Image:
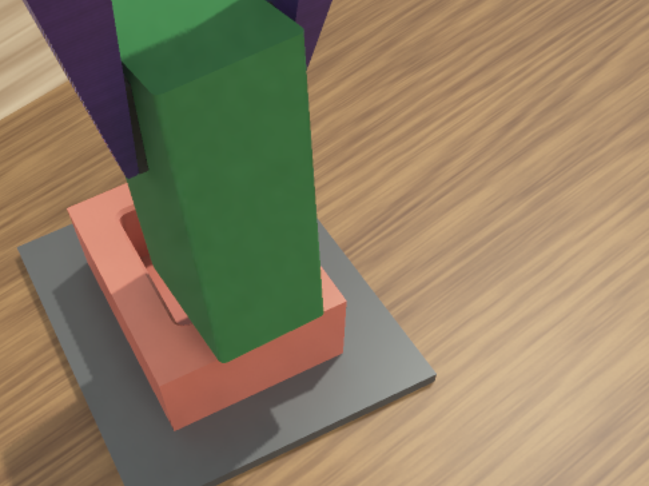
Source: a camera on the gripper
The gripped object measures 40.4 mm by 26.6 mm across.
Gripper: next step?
Swing the gripped object's upper end 2° right and 7° closer to the camera, pivoting on its leading end. Move the gripped object 7.3 mm left and 18.9 mm farther from the camera. Then guide it straight in.
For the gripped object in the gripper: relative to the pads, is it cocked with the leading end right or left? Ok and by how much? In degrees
0°
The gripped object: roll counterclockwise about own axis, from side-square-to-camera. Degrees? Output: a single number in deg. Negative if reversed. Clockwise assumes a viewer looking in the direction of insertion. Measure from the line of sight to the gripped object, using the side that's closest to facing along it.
19
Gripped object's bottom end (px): [233, 287]
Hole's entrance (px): [196, 245]
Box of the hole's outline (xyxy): [116, 173, 284, 326]
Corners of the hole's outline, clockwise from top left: [116, 214], [212, 173], [284, 278], [179, 326]
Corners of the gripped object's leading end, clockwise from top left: [151, 263], [244, 220], [326, 313], [221, 365]
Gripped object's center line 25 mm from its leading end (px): [216, 199]
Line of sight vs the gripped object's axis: 47°
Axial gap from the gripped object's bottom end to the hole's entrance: 3.8 mm
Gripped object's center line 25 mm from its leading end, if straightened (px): [222, 208]
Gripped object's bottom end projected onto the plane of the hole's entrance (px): [235, 297]
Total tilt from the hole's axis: 8°
